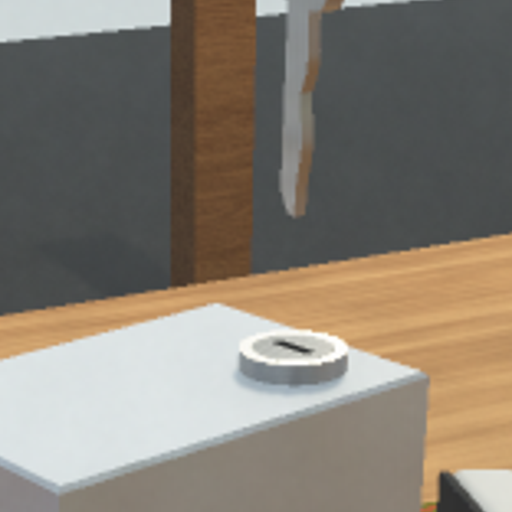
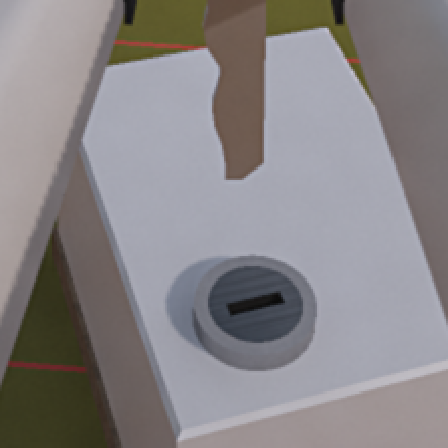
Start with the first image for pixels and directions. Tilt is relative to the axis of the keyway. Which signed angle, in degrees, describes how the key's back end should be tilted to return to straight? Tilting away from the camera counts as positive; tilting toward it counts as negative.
+3°
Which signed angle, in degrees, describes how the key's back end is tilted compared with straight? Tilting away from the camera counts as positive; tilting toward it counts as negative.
-3°
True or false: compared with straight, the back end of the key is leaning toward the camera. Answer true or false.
true
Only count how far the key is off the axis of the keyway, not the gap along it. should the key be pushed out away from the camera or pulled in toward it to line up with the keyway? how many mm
pushed out away from the camera, 5.1 mm
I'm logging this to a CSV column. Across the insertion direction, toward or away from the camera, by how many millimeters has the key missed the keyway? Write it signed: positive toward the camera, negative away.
5.1
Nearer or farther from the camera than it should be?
nearer
